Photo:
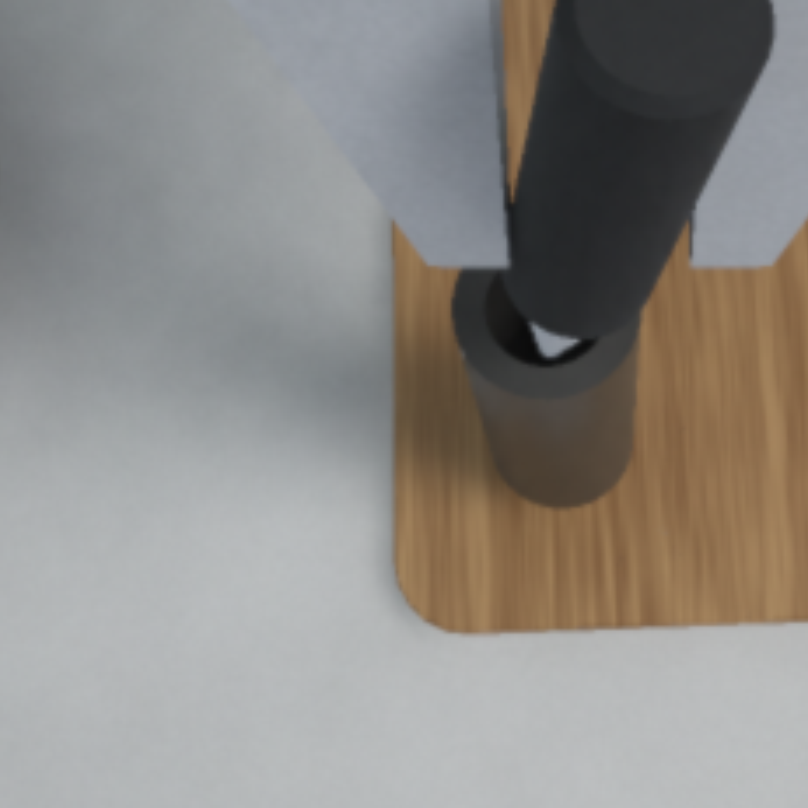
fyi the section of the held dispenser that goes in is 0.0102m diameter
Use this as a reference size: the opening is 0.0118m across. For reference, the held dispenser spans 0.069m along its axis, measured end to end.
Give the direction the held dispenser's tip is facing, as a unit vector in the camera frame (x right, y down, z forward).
[-0.12, 0.27, 0.95]

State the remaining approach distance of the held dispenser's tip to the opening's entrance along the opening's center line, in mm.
0.6 mm

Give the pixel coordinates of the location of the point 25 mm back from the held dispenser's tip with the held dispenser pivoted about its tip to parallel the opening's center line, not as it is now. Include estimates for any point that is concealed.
[539, 261]

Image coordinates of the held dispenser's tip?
[550, 346]

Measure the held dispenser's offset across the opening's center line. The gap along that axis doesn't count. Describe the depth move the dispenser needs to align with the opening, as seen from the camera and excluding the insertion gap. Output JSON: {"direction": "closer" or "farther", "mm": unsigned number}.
{"direction": "farther", "mm": 4.0}

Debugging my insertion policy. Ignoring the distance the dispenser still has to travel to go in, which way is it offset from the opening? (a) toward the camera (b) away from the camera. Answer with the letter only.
a

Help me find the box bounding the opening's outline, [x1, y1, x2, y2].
[485, 248, 608, 366]

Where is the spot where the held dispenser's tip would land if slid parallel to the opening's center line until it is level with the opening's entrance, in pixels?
[550, 348]

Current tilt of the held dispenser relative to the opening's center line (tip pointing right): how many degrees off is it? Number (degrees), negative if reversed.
-7.4

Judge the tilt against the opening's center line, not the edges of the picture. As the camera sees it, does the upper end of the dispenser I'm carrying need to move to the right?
No

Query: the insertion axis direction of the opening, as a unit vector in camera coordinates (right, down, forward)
[0.00, 0.27, 0.96]

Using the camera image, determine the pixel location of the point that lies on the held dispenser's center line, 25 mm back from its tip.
[580, 260]

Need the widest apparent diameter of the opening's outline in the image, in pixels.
124

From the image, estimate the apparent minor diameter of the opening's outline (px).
118

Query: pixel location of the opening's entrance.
[546, 307]
